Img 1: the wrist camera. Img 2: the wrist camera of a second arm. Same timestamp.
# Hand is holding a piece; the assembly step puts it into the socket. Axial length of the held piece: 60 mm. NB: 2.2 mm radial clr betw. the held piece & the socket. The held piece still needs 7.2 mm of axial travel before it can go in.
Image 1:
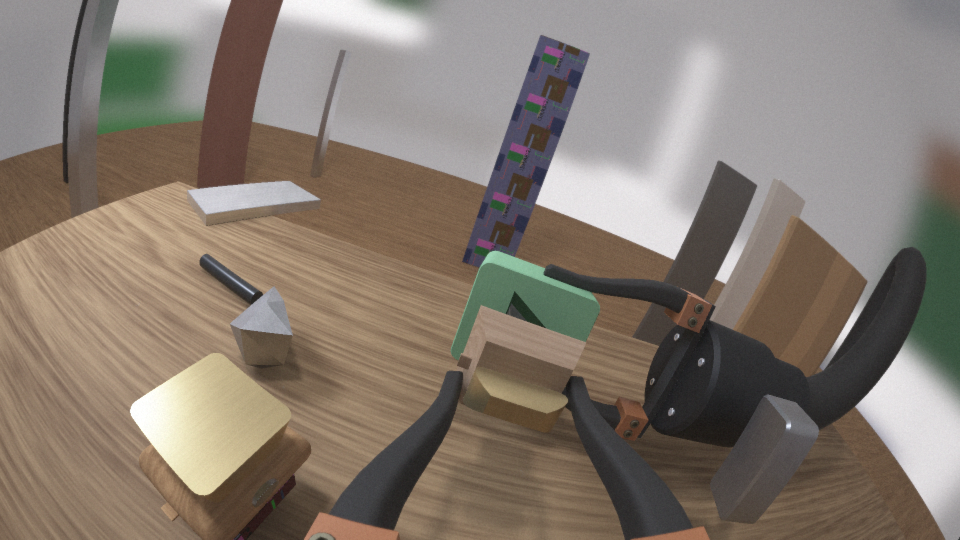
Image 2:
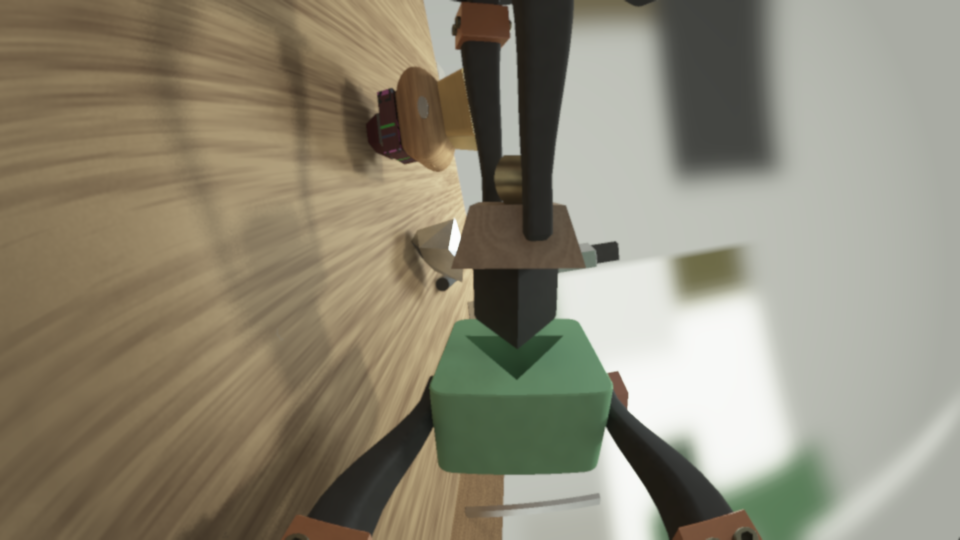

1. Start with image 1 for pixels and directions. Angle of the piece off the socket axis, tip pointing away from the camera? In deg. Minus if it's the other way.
0

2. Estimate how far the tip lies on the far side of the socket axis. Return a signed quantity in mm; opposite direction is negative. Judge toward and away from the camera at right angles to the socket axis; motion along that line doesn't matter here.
-1

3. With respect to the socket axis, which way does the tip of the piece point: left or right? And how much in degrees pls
left, 1°
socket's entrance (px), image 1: (521, 334)
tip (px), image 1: (517, 338)
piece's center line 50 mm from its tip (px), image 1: (515, 396)
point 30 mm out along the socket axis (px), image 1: (521, 362)
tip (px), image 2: (515, 328)
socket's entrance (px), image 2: (515, 348)
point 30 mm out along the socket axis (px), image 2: (515, 268)
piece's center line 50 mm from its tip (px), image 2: (516, 188)
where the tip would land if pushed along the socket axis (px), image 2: (515, 345)
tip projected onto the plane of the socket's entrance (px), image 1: (518, 333)
